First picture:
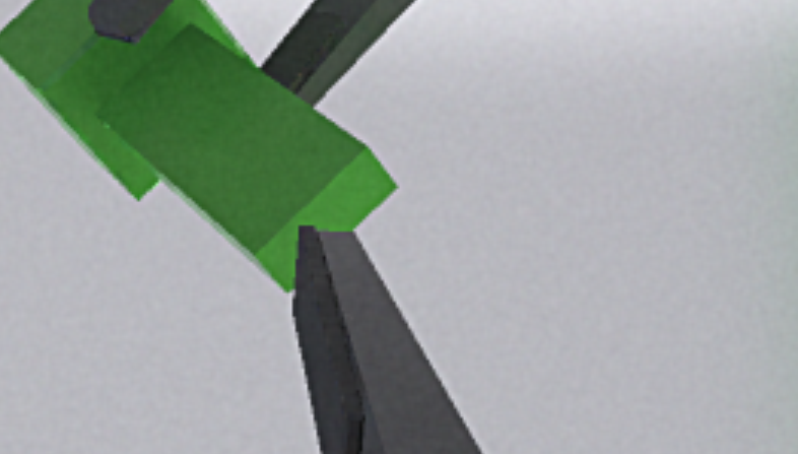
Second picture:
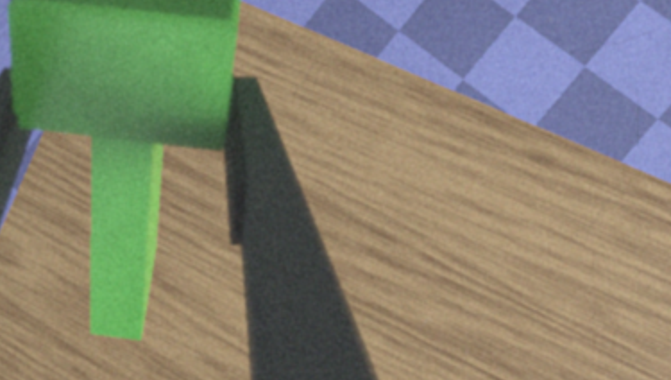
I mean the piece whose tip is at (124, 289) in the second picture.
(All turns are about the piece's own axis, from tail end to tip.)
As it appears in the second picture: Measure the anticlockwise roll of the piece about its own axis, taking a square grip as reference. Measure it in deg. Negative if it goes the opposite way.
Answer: -5

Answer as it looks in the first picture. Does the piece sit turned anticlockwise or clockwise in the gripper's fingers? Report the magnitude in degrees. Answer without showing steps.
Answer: anticlockwise, 5°

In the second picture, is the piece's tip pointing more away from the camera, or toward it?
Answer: away

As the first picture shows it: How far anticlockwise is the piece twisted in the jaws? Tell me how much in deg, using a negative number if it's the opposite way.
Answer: 5

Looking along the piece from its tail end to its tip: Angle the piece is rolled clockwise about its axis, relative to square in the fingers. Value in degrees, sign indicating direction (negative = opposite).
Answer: 5
